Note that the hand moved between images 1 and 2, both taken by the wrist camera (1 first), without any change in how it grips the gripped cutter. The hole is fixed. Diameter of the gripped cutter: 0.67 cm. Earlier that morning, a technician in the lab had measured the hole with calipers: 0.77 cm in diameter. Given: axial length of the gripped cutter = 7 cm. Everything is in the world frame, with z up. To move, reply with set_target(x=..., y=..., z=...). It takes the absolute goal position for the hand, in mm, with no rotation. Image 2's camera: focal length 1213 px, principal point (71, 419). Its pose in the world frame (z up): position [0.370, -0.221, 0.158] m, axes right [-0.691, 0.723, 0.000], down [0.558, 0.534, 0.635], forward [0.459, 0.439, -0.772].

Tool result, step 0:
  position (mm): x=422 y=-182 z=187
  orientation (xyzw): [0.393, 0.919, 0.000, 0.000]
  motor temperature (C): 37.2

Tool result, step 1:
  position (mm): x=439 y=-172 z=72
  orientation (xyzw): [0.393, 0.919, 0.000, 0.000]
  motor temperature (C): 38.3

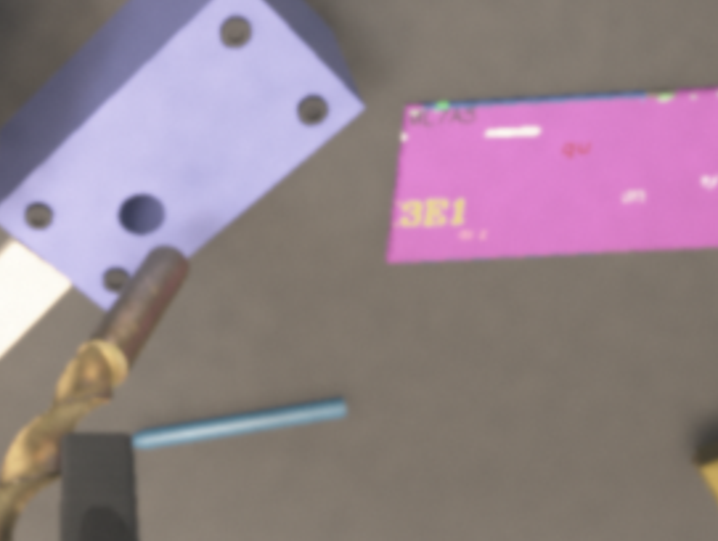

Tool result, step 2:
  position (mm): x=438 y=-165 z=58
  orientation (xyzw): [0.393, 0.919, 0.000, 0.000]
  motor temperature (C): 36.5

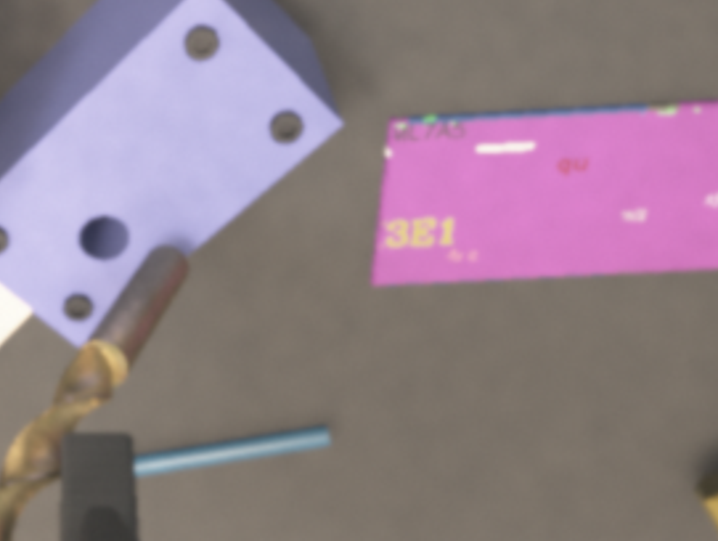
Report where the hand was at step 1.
x=439 y=-172 z=72
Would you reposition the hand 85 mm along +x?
set_target(x=523, y=-165, z=58)
